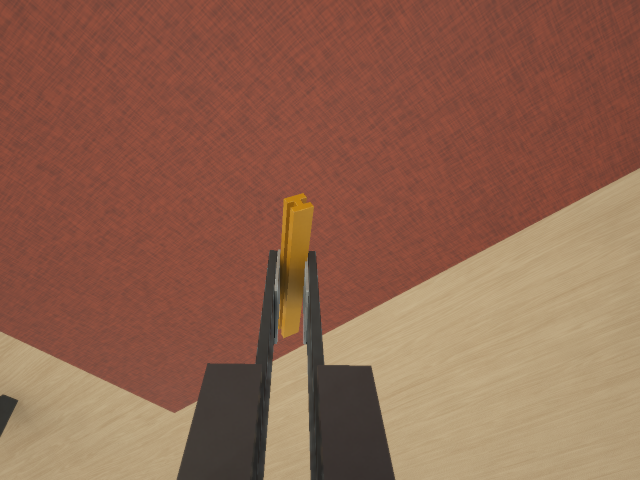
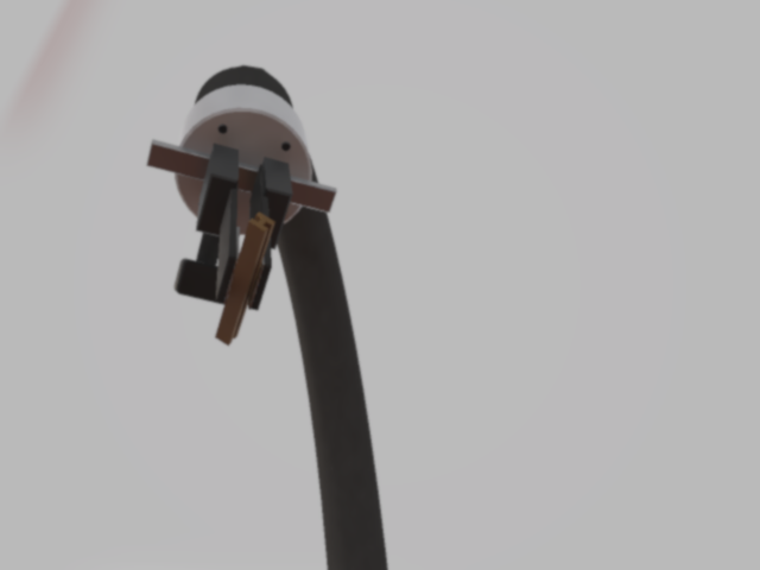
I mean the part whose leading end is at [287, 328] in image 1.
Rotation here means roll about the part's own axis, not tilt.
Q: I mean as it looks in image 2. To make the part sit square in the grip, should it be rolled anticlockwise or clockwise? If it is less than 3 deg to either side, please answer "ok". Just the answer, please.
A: Anticlockwise
